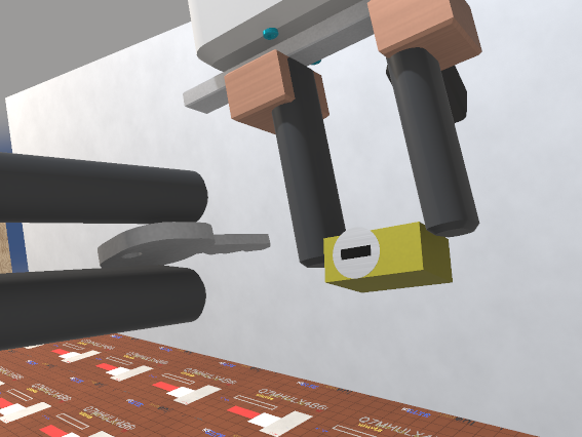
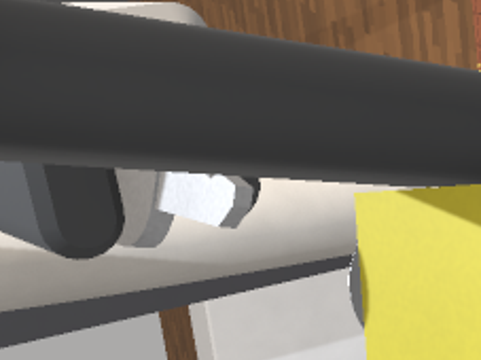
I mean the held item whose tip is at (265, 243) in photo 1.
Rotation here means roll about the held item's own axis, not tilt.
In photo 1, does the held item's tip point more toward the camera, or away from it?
away

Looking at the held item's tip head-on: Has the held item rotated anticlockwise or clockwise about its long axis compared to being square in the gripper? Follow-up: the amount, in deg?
clockwise, 20 deg

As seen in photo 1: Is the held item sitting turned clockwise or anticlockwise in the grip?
anticlockwise

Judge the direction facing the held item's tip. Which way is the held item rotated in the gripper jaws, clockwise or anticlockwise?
clockwise
